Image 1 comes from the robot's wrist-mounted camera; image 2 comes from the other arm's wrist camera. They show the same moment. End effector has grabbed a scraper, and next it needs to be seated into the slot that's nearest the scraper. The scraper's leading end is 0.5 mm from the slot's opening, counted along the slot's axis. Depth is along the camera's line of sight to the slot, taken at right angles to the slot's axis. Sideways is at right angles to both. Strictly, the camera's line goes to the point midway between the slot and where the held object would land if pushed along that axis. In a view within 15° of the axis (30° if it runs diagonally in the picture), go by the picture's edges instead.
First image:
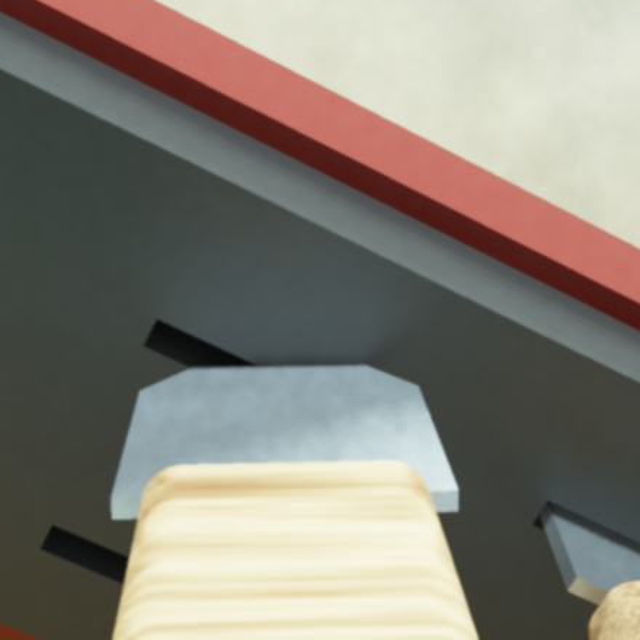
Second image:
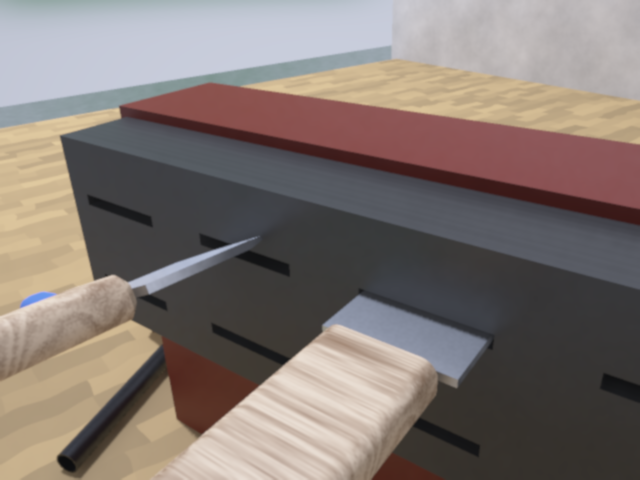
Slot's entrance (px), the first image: (274, 390)
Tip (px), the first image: (278, 370)
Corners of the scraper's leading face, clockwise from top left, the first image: (192, 367), (363, 364), (363, 372), (192, 375)
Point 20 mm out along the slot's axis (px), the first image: (272, 486)
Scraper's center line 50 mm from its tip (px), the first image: (292, 627)
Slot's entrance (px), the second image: (242, 253)
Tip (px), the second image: (237, 245)
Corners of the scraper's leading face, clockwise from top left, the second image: (214, 250), (261, 235), (263, 239), (215, 253)
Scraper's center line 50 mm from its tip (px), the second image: (9, 342)
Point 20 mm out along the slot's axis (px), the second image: (172, 294)
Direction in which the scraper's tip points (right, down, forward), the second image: [0.60, -0.29, 0.75]
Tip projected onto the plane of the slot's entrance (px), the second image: (239, 244)
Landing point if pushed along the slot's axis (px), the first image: (278, 368)

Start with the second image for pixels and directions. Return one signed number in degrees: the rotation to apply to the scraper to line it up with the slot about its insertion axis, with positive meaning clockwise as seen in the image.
27

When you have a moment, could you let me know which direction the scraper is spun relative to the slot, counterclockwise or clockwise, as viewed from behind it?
Counterclockwise

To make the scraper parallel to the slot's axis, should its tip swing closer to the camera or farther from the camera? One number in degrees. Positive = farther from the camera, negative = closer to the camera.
-2

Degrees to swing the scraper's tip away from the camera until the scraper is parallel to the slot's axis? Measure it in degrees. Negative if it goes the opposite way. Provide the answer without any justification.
-2

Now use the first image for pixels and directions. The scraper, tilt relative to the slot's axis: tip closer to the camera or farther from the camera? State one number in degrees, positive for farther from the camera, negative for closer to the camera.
5

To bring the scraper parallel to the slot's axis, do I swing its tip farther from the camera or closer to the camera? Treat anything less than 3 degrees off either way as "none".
Closer

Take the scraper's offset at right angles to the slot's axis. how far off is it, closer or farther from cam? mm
closer, 2 mm

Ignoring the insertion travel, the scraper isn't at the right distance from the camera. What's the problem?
It's too close to the camera.
